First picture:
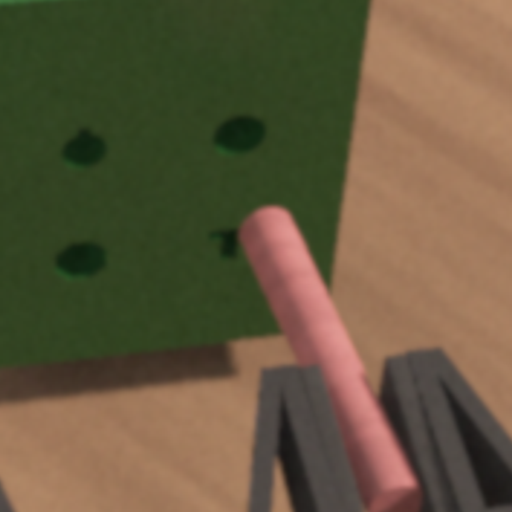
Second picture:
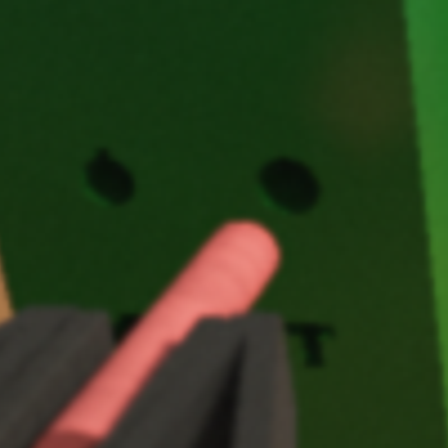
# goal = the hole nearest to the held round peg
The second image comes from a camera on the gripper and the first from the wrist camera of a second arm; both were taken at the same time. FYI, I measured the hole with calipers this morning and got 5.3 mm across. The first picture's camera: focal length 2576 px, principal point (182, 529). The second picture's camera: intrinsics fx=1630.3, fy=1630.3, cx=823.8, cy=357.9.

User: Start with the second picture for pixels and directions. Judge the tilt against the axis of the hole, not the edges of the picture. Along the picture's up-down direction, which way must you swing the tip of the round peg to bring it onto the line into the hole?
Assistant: Upward

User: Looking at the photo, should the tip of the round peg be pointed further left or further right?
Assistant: It should be pointed further right.

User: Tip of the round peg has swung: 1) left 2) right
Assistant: 1

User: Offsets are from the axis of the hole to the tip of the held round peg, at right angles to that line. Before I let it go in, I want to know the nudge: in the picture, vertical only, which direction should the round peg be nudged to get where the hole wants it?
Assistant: Up

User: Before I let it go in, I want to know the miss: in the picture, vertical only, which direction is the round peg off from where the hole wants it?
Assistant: Down
